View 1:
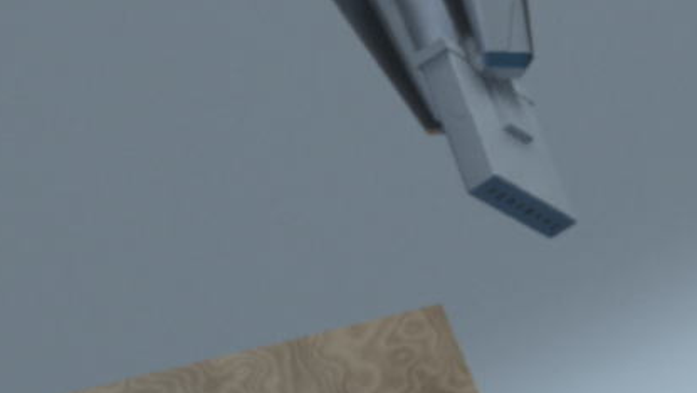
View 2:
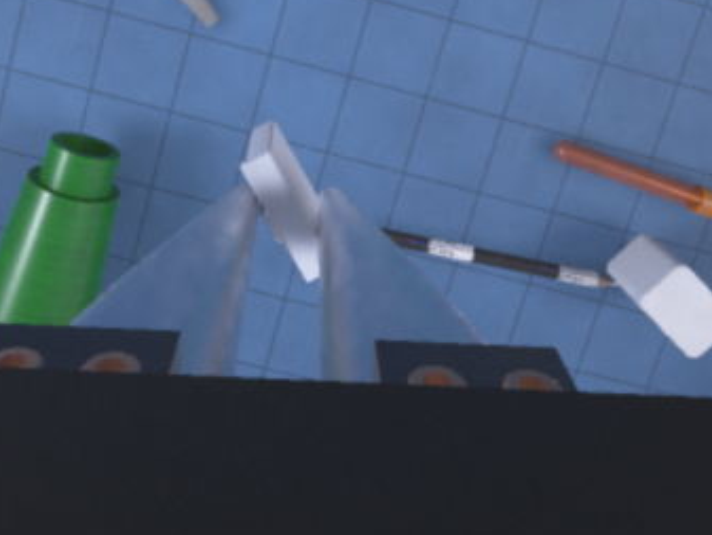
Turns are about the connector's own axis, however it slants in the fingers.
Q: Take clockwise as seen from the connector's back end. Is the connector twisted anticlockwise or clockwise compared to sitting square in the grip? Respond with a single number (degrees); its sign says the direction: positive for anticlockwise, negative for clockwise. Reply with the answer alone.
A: 31.3

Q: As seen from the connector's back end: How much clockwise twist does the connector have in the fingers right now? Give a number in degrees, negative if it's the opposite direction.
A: -31.3

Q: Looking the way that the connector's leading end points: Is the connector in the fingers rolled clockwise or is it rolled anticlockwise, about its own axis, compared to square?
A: anticlockwise

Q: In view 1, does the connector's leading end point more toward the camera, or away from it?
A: toward

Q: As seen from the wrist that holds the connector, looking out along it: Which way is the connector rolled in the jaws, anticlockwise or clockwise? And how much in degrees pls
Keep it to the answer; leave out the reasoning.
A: anticlockwise, 31.3°
